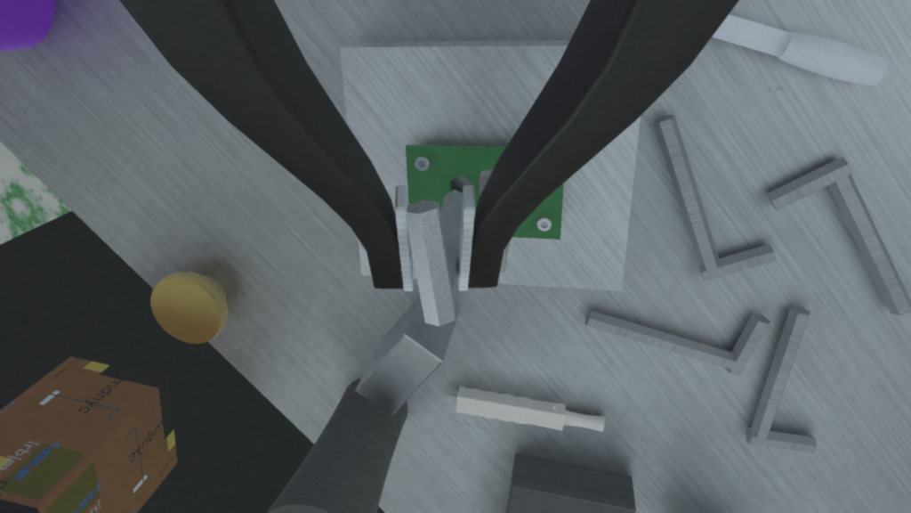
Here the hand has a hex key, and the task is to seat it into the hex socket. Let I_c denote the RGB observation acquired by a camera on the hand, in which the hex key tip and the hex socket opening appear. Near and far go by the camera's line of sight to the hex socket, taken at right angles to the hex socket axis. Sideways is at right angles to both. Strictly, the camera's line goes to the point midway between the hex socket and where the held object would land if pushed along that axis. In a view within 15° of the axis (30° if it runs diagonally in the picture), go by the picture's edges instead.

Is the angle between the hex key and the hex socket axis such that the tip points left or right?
Left

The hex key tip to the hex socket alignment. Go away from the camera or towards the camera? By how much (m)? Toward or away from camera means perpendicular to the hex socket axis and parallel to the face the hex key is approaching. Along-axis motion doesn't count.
0.0036 m away

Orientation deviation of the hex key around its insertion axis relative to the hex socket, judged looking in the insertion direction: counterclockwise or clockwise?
counterclockwise

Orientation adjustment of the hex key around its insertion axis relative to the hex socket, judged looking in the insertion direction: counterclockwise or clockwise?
clockwise
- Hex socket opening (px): (461, 187)
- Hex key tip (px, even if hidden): (455, 200)
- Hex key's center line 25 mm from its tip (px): (449, 234)
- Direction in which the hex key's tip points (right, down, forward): [0.07, -0.42, 0.90]
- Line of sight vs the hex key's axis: 21°
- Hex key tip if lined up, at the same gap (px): (449, 210)
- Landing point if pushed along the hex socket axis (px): (466, 178)
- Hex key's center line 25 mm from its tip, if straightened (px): (439, 233)
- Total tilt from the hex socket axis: 6°
